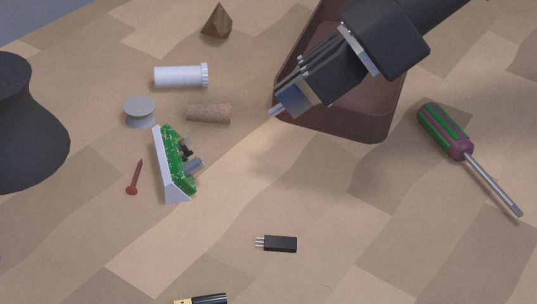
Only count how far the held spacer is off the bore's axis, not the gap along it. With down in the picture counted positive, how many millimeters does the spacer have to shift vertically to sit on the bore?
3.0 mm

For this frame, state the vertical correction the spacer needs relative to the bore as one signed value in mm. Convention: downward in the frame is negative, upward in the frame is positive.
-3.0 mm

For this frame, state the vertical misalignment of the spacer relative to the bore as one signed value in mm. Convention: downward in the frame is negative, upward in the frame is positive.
+3.0 mm
